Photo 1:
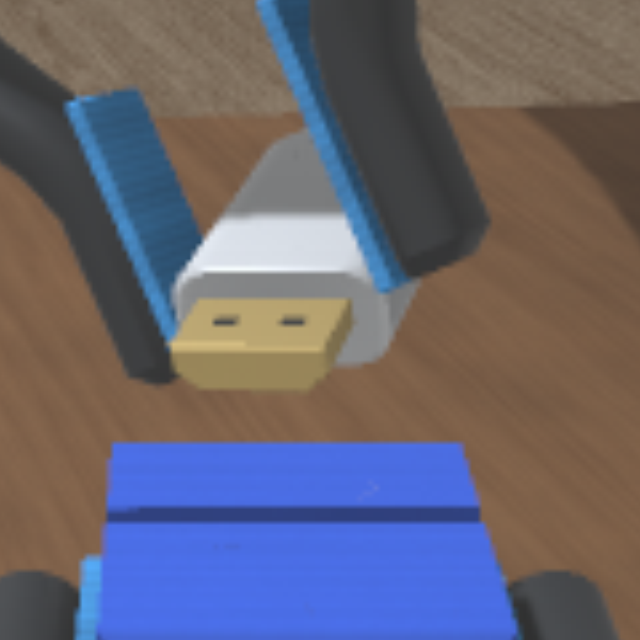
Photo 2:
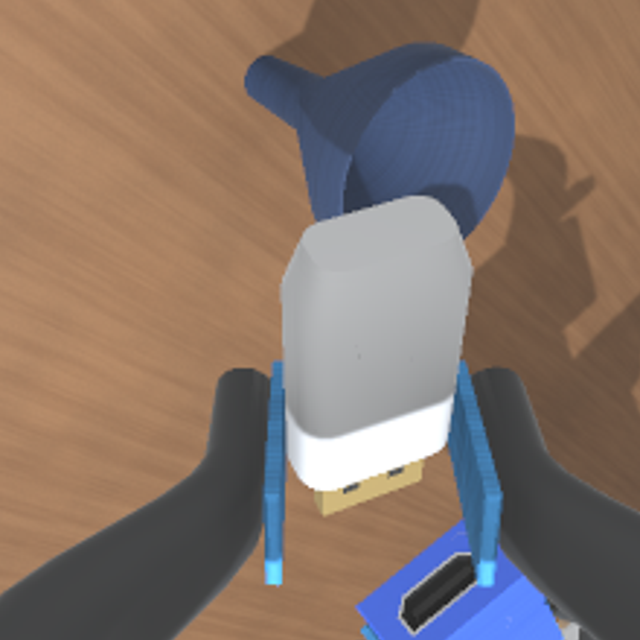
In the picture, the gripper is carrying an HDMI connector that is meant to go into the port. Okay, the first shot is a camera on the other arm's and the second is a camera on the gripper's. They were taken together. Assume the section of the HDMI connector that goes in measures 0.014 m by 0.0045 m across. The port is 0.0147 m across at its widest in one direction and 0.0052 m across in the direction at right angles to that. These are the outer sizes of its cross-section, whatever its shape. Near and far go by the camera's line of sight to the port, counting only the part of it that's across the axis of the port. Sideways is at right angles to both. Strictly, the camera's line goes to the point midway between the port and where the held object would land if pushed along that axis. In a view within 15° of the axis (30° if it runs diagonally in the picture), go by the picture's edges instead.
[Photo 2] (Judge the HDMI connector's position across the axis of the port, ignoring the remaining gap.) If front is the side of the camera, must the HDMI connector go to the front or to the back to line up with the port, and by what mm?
To the front, 0.8 mm.
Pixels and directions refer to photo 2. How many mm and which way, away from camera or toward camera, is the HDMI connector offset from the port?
0.8 mm away from the camera.
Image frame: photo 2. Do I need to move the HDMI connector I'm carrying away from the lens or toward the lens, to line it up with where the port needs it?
I need to move it toward the lens.
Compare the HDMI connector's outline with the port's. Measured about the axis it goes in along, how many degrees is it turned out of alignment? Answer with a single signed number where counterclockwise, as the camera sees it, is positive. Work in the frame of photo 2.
-9 degrees
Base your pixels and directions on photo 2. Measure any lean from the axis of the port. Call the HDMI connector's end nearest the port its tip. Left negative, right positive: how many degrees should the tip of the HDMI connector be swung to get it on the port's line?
20°
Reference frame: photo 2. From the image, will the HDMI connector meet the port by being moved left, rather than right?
No
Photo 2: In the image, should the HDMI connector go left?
No
